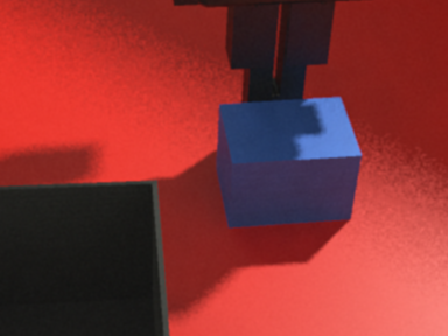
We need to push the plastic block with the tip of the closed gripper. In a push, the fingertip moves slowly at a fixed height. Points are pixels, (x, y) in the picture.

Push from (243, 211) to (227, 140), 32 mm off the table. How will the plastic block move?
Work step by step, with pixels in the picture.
In the picture, it goes mostly up.
The center of mass is at (285, 161). Projected to the push's height, it's at (286, 149).
The push's line passes left of the center of mass.
Pushing up, left of the center of mass, turns it clockwise.
Answer: It slides, and turns clockwise by about 45° (seen from above).
